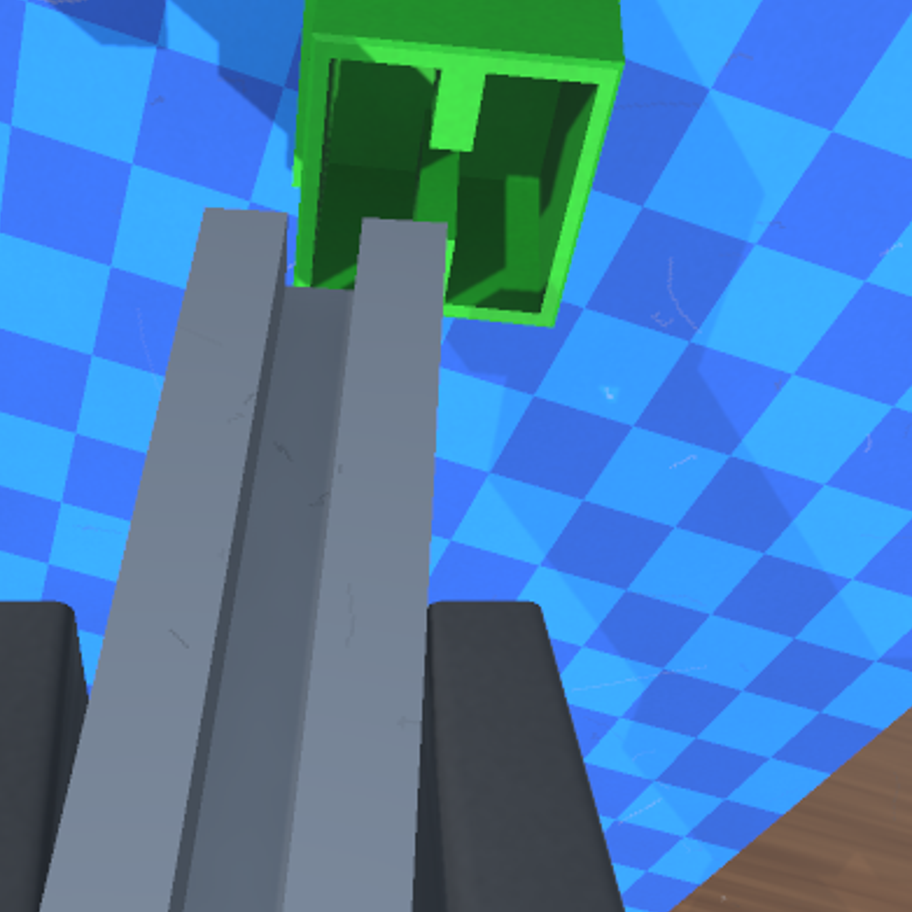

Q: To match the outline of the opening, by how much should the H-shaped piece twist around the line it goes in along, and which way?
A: Clockwise, 2.0°.

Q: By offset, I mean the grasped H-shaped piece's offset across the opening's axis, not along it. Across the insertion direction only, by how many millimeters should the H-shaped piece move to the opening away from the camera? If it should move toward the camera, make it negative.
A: -4.4 mm

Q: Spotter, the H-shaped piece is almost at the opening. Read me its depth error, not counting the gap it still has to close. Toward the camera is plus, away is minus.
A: -4.4 mm

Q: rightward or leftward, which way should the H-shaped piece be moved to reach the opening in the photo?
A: rightward

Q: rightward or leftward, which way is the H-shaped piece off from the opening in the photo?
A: leftward
